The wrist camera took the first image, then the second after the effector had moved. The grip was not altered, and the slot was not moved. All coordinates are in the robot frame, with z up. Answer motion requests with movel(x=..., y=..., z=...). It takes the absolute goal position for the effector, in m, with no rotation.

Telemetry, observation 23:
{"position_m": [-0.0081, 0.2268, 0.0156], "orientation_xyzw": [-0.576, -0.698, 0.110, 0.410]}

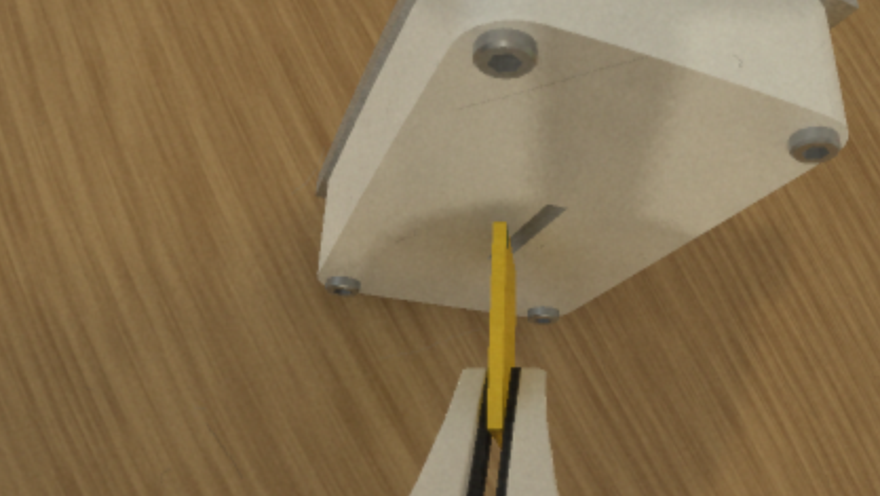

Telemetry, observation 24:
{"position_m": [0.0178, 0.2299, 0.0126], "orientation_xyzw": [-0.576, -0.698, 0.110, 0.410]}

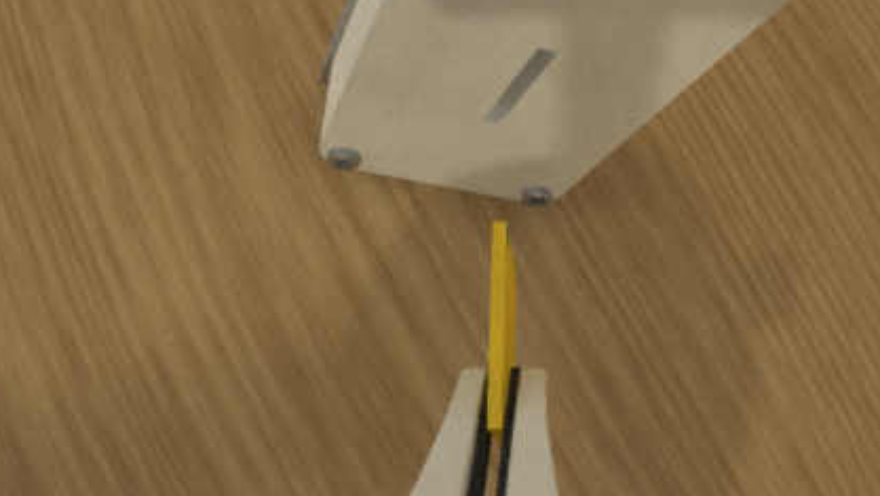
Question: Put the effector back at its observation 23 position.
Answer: movel(x=-0.0081, y=0.2268, z=0.0156)
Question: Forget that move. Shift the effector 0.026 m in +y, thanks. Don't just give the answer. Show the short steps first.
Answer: Now at [0.0178, 0.2299, 0.0126]
Move by [0.0000, 0.0260, 0.0000]
x: 0.0178 + 0.0000 = 0.0178
y: 0.2299 + 0.0260 = 0.2559
z: 0.0126 + 0.0000 = 0.0126
Answer: movel(x=0.0178, y=0.2559, z=0.0126)
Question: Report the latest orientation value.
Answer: [-0.576, -0.698, 0.110, 0.410]
